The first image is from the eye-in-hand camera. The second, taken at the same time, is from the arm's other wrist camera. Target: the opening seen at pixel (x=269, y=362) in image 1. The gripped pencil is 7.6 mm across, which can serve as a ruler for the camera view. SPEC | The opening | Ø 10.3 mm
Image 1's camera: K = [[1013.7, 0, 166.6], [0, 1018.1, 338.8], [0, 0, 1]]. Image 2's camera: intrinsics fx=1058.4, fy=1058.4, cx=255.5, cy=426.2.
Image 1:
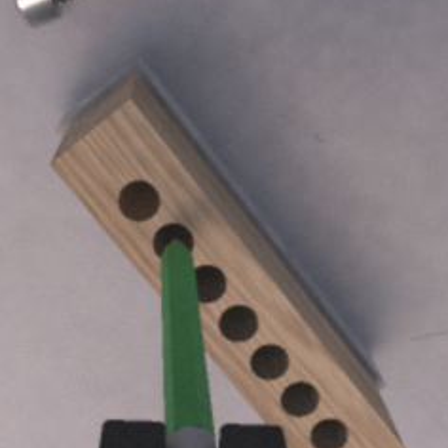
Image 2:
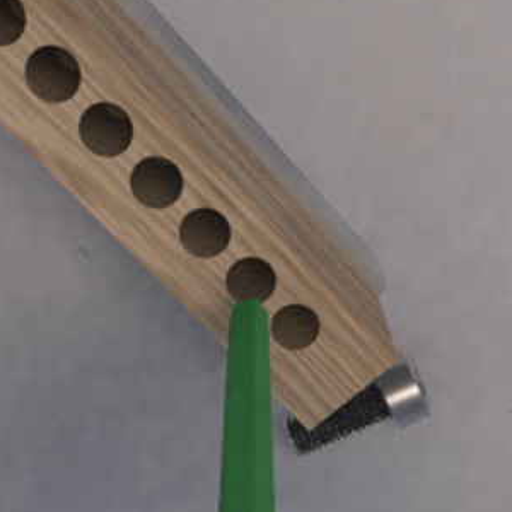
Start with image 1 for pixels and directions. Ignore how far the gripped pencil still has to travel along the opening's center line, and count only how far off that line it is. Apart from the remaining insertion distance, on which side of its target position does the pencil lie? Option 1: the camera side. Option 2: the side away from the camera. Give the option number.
1

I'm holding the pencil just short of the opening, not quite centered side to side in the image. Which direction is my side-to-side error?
Leftward.

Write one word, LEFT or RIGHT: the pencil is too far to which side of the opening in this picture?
LEFT

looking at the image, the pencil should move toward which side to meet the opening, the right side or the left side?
the right side
